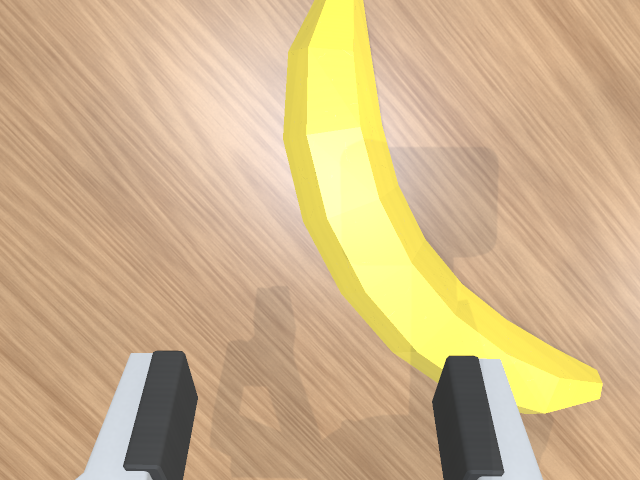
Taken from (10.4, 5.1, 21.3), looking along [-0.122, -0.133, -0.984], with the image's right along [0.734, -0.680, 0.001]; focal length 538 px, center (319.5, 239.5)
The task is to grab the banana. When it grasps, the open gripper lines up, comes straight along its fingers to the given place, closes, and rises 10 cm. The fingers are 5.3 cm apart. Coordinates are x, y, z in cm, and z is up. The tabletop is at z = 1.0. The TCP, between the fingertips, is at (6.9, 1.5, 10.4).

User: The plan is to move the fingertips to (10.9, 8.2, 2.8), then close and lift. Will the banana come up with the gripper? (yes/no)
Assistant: no

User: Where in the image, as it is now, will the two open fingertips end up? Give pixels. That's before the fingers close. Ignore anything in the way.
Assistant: (187, 59) and (348, 62)

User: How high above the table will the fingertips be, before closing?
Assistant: 1.8 cm

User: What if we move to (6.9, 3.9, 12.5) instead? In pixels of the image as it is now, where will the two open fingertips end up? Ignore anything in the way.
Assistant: (66, 332) and (375, 337)

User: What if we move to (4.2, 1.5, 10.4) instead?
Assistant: (105, 453) and (345, 457)

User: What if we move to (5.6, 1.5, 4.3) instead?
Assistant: (208, 319) and (368, 322)

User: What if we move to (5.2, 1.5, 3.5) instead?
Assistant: (203, 321) and (356, 324)
